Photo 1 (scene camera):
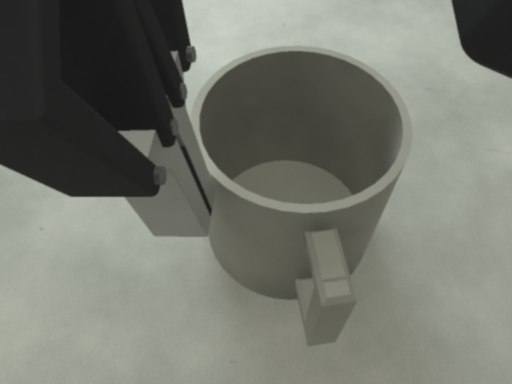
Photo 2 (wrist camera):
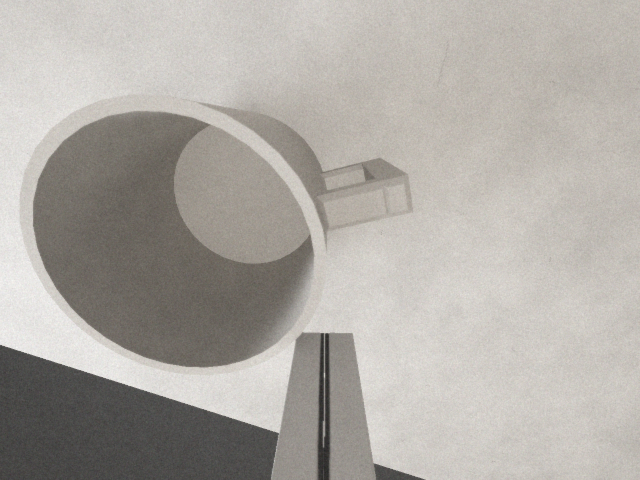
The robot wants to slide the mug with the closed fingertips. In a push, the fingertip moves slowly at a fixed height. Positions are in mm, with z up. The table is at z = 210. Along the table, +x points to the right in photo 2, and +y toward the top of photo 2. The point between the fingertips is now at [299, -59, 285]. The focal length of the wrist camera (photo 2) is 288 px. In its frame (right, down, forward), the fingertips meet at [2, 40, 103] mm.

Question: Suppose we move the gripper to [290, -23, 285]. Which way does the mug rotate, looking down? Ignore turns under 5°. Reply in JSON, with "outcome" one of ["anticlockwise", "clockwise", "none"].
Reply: {"outcome": "anticlockwise"}
